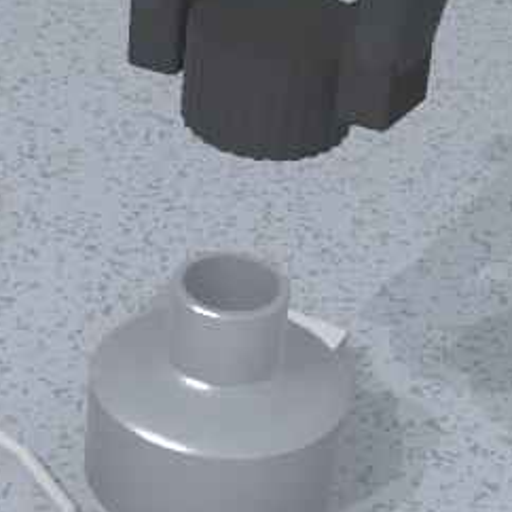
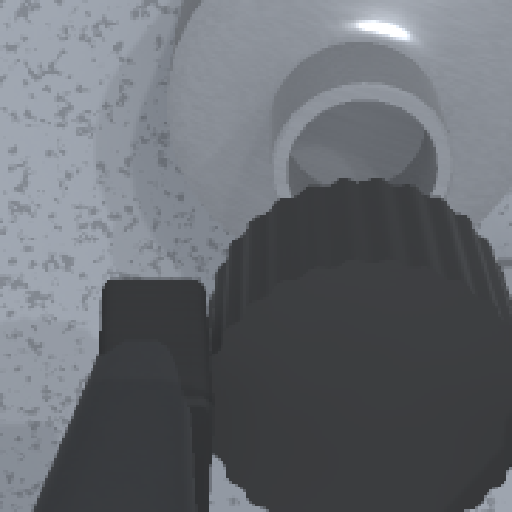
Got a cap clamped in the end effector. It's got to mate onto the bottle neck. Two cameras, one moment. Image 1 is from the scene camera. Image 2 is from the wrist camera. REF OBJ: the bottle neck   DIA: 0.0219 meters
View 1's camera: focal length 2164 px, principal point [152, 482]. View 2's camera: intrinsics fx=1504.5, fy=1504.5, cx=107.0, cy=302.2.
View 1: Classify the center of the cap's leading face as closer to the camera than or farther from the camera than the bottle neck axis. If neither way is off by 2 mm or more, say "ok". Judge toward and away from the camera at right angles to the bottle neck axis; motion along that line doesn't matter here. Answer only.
ok
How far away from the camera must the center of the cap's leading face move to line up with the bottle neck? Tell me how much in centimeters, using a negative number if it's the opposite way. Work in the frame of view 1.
0.05
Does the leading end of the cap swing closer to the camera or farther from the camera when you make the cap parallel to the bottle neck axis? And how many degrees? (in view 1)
1 degree closer
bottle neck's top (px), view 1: [231, 283]
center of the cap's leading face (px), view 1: [265, 115]
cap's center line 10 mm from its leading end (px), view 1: [271, 64]
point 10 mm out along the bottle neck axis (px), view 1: [236, 236]
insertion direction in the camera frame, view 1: [-0.07, 0.77, 0.63]
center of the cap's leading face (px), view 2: [356, 314]
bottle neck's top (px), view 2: [361, 170]
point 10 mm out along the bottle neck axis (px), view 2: [367, 205]
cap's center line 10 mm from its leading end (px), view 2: [362, 363]
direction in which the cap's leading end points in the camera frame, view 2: [0.10, -0.45, 0.89]
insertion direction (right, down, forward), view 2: [0.09, -0.47, 0.88]
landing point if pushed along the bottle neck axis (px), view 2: [339, 174]
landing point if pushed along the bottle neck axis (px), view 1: [245, 286]
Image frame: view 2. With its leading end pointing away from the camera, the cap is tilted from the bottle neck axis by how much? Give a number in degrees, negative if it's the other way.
1
